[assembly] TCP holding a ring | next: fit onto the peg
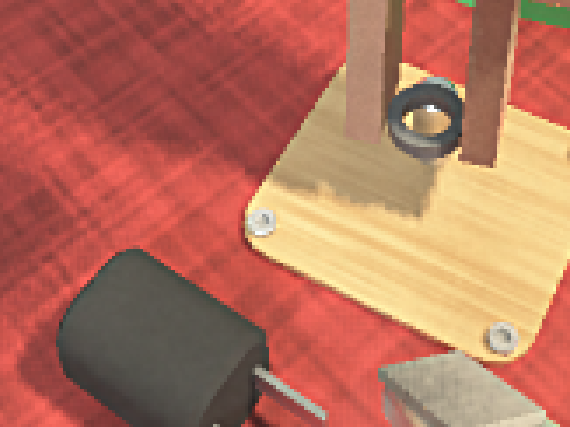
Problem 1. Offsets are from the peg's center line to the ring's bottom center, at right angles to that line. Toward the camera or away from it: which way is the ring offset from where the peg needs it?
Toward
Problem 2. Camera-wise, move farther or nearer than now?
Farther
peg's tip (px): (435,89)
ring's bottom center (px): (426,126)
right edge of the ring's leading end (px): (466,129)
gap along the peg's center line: 0.04 cm
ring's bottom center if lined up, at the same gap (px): (435,88)
